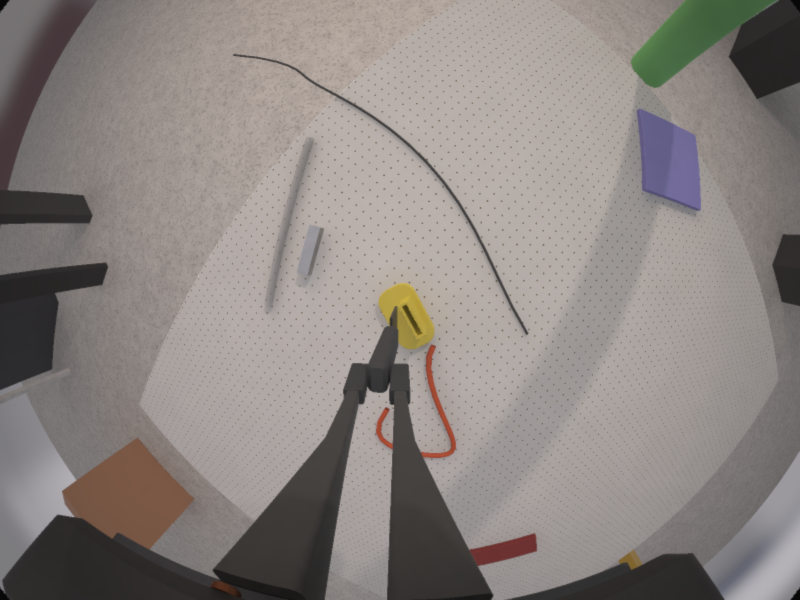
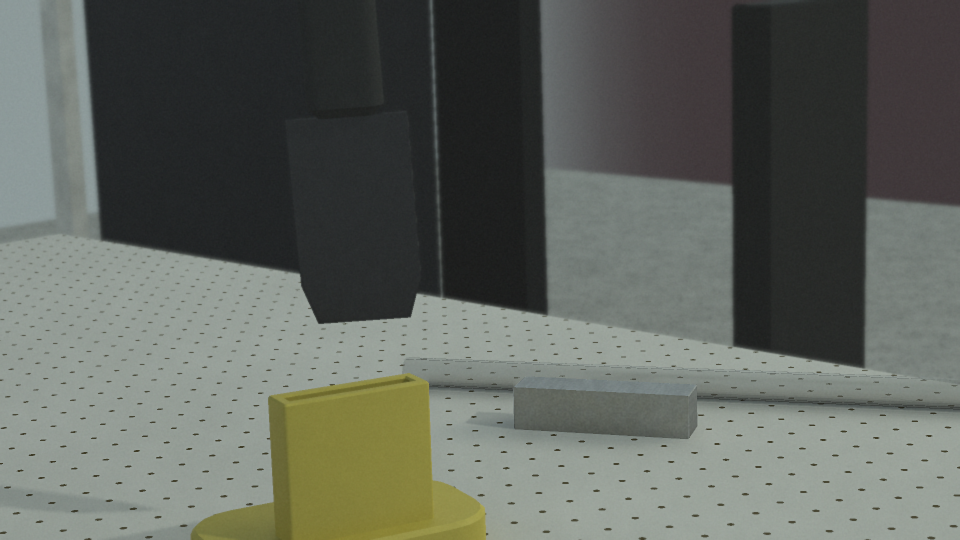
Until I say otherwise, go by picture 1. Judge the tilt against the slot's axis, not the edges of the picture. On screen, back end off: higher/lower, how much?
Lower, 2.5°
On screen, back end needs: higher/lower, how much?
Higher, 2.5°
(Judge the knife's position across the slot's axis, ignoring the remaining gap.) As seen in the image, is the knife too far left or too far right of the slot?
Too far left
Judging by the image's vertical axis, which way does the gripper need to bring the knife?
Down
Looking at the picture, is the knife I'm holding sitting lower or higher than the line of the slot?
higher
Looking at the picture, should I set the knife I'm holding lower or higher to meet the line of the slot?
lower
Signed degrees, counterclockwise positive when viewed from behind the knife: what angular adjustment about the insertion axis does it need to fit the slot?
+28.8
